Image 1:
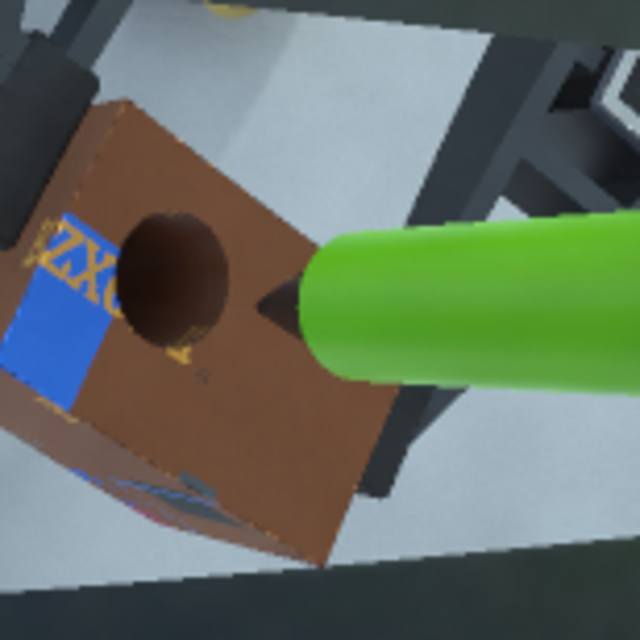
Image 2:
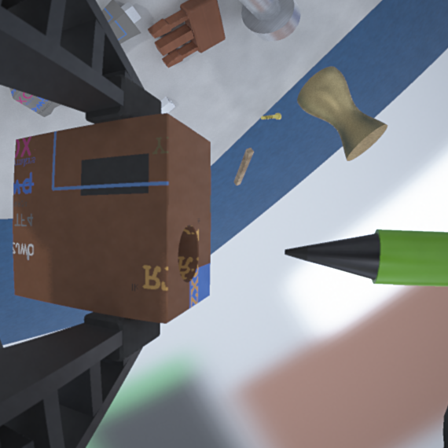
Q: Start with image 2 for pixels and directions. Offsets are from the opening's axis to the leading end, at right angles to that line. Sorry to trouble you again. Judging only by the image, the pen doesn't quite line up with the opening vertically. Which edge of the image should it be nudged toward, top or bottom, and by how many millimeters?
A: Bottom, 0.9 mm
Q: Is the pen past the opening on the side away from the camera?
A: Yes
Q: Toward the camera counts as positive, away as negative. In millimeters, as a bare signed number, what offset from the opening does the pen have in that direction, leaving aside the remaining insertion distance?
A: -1.6
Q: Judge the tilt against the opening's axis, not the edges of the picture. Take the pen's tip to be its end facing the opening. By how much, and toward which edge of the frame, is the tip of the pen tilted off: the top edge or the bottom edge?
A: 2° toward the top edge
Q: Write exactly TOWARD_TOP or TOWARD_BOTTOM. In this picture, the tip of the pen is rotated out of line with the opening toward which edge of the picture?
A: TOWARD_TOP
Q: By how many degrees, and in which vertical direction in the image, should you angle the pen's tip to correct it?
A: 2° down
